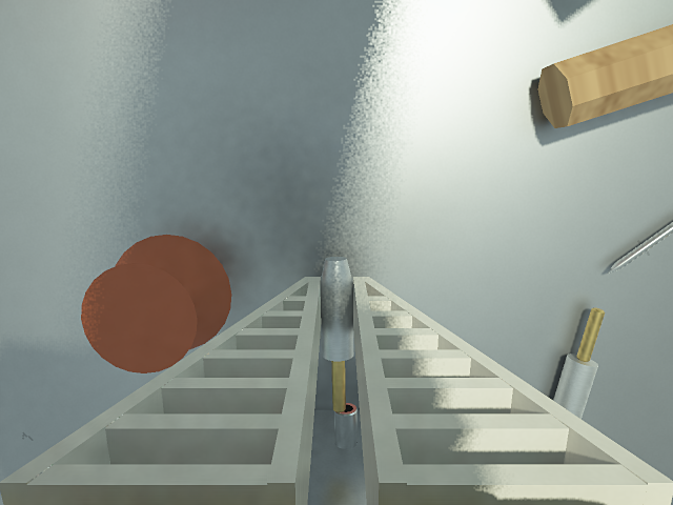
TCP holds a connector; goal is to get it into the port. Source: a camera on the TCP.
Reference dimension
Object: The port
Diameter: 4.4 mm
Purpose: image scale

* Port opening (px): (346, 408)
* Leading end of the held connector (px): (339, 410)
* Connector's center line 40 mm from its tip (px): (336, 281)
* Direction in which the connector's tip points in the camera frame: [0.02, 0.98, 0.19]
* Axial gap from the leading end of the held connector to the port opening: 0 mm
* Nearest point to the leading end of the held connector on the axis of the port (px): (346, 407)
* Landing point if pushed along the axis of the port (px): (339, 410)
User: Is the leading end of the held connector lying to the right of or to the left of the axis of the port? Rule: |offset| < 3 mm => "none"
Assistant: none
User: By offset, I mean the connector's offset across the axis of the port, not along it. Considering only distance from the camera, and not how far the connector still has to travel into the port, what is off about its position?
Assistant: It is too close to the camera
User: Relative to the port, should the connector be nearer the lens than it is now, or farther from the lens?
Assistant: Farther
